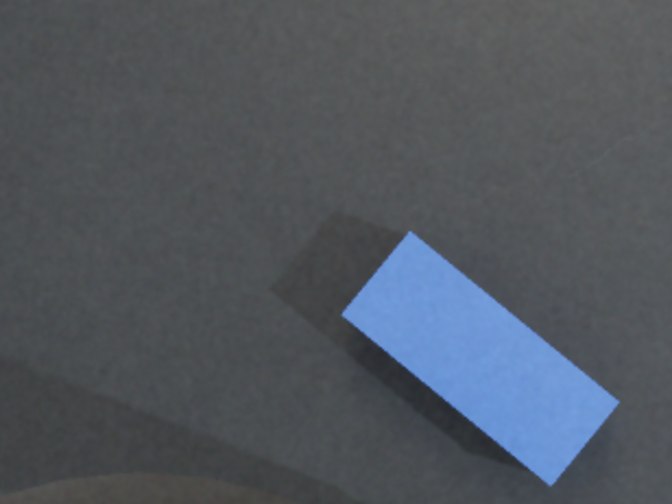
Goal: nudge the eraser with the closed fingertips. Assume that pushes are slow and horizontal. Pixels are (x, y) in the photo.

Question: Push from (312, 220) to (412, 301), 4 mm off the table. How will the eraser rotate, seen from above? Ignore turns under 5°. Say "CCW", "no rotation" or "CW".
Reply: no rotation
